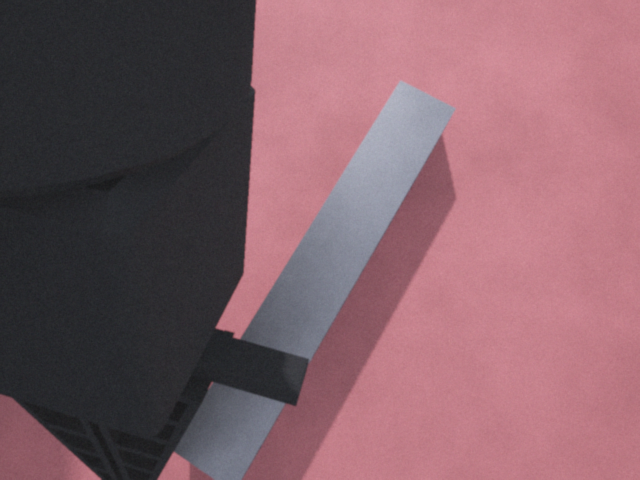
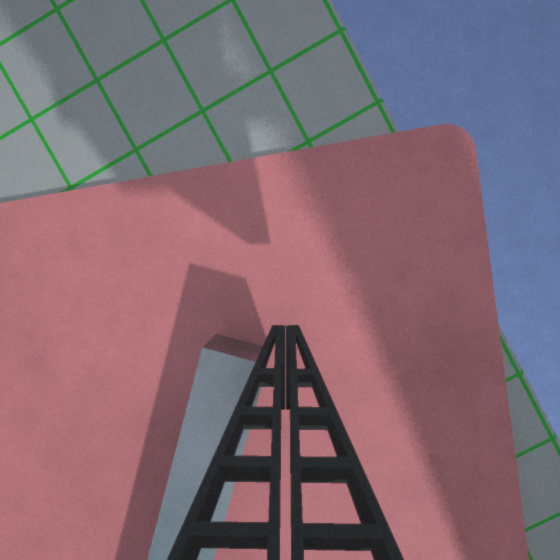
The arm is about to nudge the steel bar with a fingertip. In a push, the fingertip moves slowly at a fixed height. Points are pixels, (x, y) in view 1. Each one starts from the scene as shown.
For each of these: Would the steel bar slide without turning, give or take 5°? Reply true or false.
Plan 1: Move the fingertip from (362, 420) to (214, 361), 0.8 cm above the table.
false
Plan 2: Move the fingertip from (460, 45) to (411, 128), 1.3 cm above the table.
true
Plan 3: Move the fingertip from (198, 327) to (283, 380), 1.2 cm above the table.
false
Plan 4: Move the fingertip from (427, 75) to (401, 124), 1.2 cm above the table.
true
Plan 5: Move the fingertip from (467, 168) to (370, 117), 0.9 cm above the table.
false
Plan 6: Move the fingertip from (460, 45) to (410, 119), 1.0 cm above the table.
true
